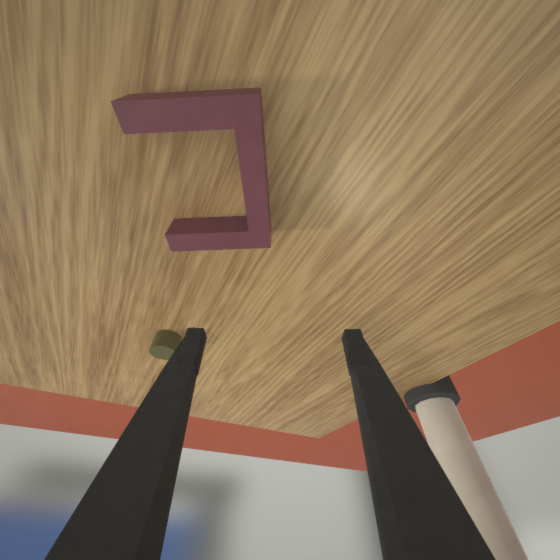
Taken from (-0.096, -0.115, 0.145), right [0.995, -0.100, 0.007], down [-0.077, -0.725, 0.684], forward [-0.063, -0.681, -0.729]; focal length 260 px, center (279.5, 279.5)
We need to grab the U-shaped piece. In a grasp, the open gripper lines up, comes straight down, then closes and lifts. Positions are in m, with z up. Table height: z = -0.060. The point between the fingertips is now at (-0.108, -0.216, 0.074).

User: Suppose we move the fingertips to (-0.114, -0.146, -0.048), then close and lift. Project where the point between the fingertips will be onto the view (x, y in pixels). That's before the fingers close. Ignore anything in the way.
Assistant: (253, 107)

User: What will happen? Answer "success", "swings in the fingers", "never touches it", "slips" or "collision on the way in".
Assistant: collision on the way in

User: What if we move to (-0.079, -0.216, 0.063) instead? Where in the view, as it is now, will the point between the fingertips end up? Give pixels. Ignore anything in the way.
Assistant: (333, 311)

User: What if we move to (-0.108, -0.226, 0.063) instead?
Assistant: (276, 326)

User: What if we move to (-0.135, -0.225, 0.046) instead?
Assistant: (230, 305)

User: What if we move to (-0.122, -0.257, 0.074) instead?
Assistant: (259, 375)
